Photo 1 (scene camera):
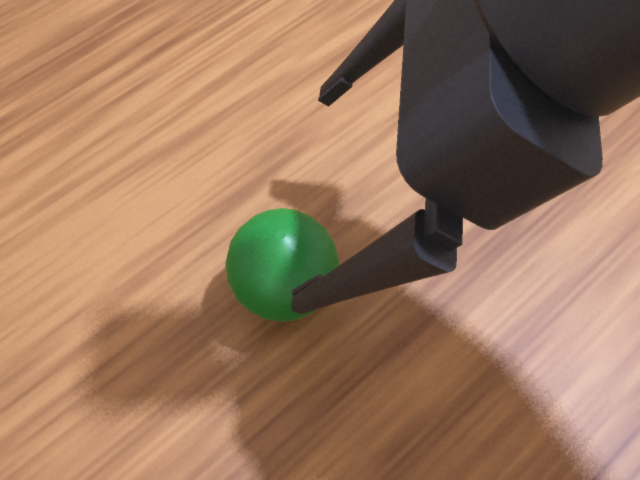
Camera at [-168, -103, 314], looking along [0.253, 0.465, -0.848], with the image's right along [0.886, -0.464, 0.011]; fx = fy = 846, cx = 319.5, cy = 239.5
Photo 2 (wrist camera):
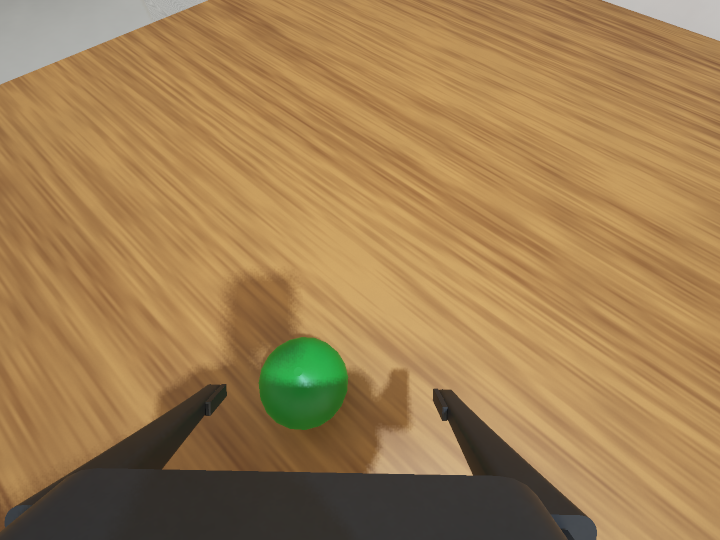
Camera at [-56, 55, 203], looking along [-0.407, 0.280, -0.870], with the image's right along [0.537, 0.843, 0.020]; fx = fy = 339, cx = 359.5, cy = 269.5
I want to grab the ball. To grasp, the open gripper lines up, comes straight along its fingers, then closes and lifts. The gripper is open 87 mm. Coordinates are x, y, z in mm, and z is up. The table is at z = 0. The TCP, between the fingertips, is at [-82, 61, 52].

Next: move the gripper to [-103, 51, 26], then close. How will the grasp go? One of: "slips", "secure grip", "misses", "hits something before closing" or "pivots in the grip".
secure grip

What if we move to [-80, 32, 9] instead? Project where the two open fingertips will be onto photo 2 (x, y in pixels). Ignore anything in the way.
[202, 440] and [373, 444]

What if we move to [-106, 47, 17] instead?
[207, 377] and [371, 381]
